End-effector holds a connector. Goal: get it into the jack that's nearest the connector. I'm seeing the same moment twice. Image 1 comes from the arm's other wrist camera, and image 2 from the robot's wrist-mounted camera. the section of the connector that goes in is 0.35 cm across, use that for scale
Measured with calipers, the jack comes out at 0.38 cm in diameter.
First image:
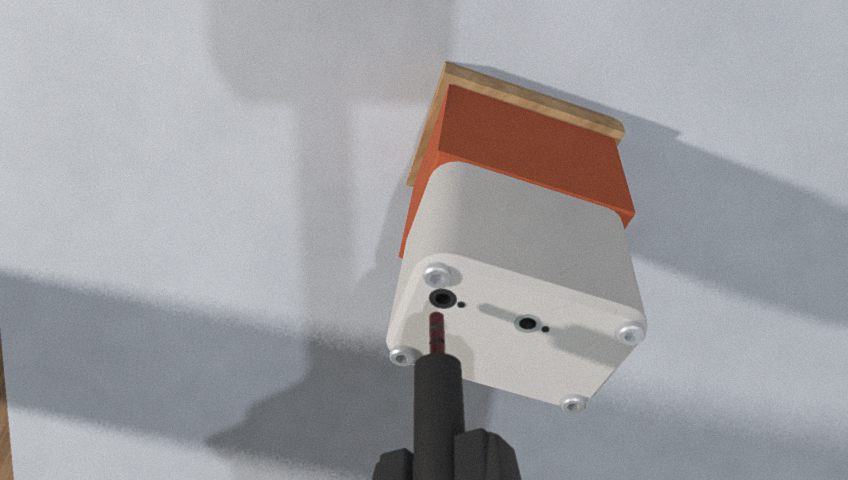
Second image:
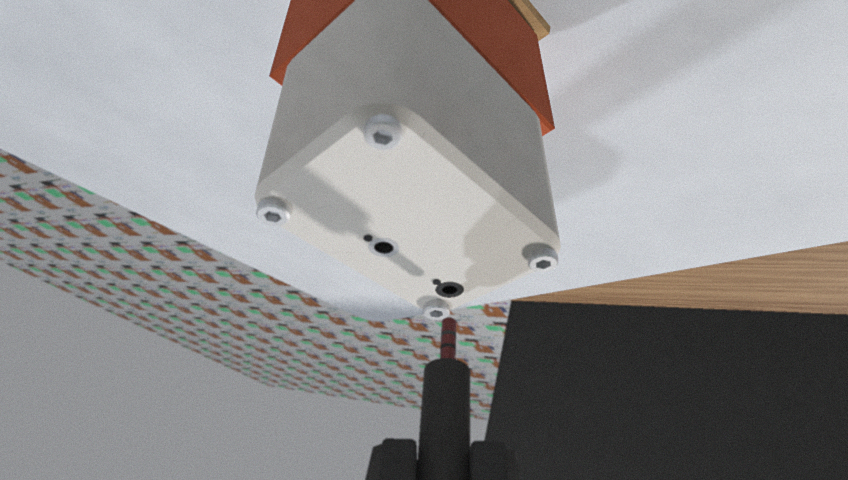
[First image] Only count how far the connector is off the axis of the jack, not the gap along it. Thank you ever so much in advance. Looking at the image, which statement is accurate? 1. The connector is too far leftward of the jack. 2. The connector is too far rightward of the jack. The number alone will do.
1
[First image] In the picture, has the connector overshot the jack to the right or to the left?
It has overshot to the left.
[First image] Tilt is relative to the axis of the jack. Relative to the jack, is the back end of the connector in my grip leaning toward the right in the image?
Yes
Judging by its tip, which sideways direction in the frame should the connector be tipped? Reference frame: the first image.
Right
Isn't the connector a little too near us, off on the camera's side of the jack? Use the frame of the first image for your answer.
Yes
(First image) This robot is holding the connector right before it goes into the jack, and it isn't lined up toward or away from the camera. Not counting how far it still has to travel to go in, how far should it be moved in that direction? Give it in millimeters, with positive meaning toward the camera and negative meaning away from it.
-1.8 mm
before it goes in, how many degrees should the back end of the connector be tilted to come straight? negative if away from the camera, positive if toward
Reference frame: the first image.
+4°
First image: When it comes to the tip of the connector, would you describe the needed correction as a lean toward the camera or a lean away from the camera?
Away
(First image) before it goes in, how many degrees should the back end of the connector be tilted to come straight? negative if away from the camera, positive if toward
+4°
